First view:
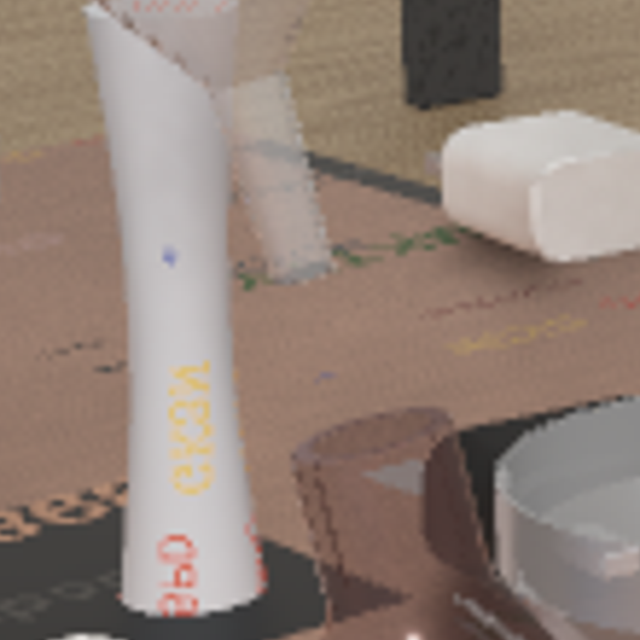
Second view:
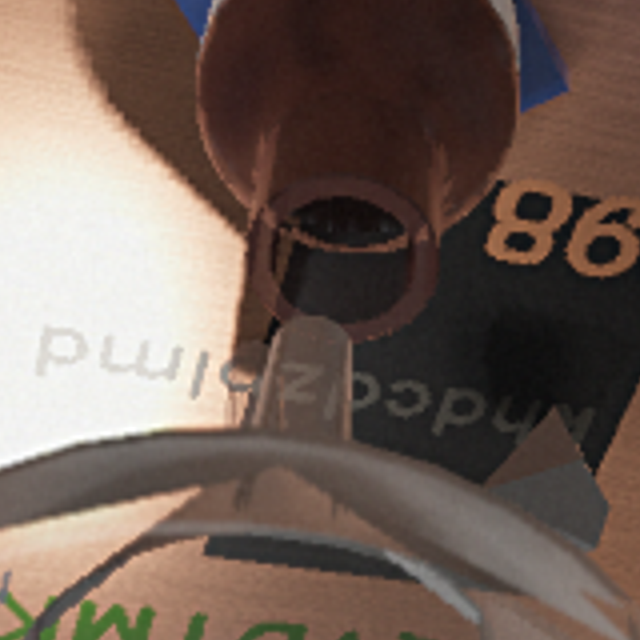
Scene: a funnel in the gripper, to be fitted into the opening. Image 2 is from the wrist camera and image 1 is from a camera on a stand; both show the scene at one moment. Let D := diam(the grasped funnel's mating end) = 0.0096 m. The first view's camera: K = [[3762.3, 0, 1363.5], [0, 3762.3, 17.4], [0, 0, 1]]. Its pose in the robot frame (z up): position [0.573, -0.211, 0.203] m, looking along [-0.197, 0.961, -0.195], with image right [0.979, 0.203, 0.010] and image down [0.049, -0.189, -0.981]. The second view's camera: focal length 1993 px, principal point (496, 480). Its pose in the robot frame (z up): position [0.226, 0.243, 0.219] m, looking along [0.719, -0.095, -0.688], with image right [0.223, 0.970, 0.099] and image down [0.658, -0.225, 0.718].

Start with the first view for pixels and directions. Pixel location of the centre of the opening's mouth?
(371, 434)
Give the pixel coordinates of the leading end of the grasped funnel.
(303, 275)
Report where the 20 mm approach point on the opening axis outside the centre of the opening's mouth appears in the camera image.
(333, 285)
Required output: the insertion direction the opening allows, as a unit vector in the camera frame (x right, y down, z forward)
[0.18, 0.96, 0.20]
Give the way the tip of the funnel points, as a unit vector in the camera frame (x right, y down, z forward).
[0.23, 0.96, 0.18]
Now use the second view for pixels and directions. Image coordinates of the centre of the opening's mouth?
(342, 261)
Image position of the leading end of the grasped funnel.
(312, 350)
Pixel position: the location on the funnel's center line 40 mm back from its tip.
(277, 603)
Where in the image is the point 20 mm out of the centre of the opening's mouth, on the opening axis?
(332, 364)
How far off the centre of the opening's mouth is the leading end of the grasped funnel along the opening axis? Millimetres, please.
22.0 mm
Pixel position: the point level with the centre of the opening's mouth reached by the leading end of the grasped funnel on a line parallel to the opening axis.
(325, 237)
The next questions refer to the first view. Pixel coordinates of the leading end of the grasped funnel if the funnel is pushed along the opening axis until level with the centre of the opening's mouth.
(345, 439)
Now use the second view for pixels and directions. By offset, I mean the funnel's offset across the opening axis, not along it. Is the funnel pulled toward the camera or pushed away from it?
pulled
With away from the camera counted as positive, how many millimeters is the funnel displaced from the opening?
-2.6 mm
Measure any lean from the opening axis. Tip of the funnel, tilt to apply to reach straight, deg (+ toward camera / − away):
2°
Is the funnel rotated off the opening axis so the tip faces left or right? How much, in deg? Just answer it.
Right, 1 degree
